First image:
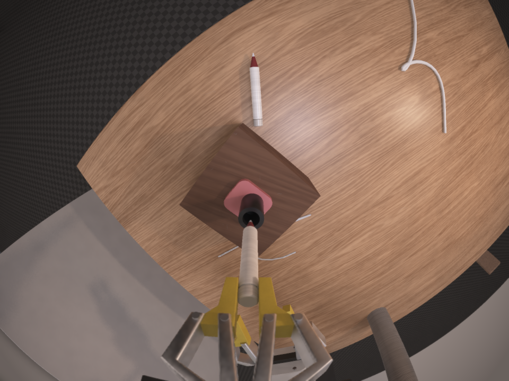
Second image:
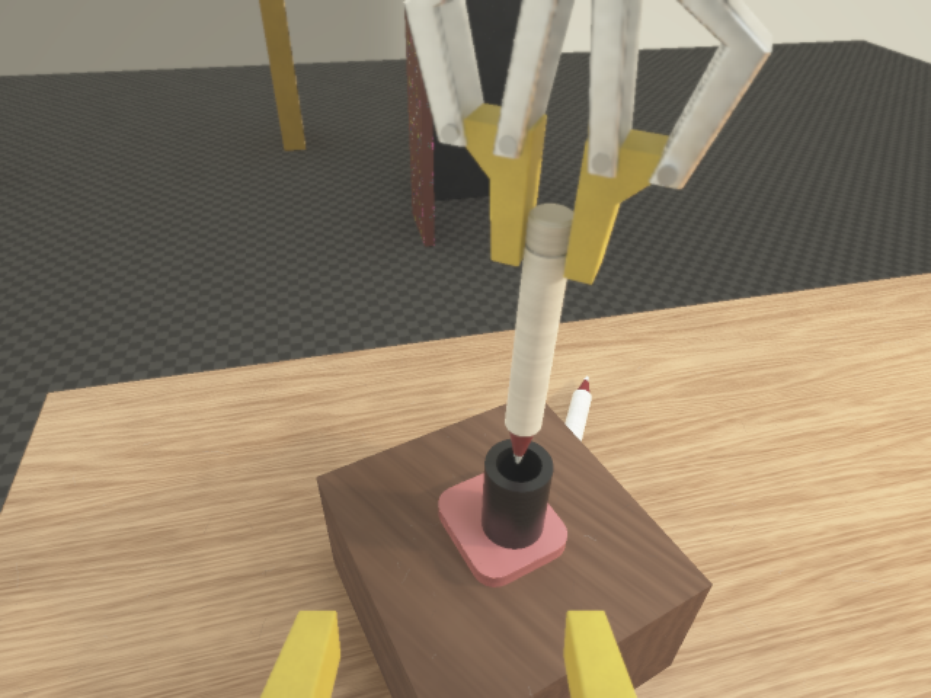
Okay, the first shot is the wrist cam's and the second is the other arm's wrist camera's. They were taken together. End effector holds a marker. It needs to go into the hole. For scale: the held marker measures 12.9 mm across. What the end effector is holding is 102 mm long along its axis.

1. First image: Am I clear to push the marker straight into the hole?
Yes. It's lined up and straight, so slide it straight in.
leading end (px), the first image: [250, 220]
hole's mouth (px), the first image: [251, 219]
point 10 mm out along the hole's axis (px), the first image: [250, 224]
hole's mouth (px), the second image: [519, 464]
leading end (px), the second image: [517, 462]
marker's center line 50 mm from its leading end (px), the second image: [532, 360]
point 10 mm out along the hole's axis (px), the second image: [521, 446]
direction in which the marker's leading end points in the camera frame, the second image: [-0.04, 0.76, 0.64]
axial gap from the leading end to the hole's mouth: 1.8 mm
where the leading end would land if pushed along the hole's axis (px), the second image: [517, 465]
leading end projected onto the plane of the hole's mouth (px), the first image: [250, 219]
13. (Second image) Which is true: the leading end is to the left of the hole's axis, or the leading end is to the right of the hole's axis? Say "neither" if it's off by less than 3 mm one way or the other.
neither
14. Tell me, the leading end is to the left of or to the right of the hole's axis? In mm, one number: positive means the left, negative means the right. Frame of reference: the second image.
0.6
